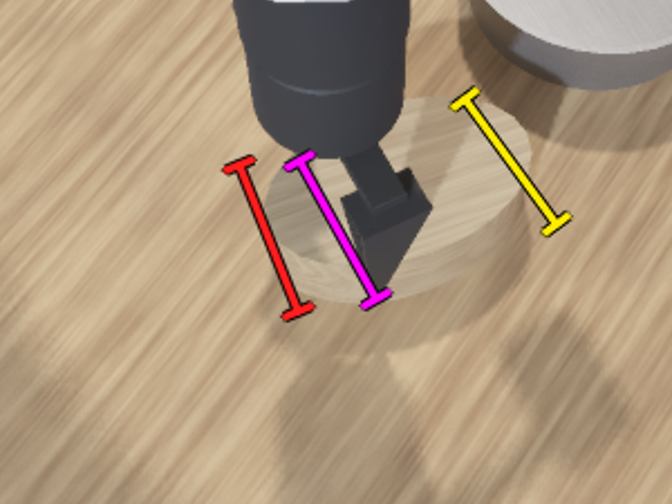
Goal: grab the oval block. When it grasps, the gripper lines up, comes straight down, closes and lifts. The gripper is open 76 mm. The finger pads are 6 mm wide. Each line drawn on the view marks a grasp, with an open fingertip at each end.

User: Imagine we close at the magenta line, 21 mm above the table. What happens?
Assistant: It's held firmly, and lifts cleanly.
